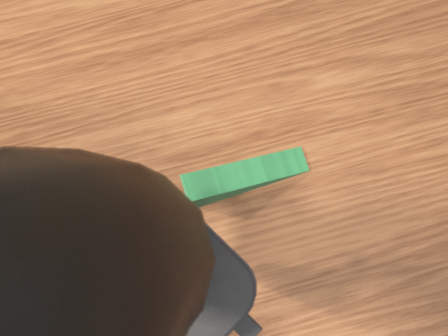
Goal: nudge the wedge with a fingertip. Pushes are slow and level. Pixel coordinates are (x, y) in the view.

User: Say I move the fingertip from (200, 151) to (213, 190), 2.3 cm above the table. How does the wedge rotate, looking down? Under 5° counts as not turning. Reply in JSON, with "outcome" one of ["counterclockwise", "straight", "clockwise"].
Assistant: {"outcome": "counterclockwise"}
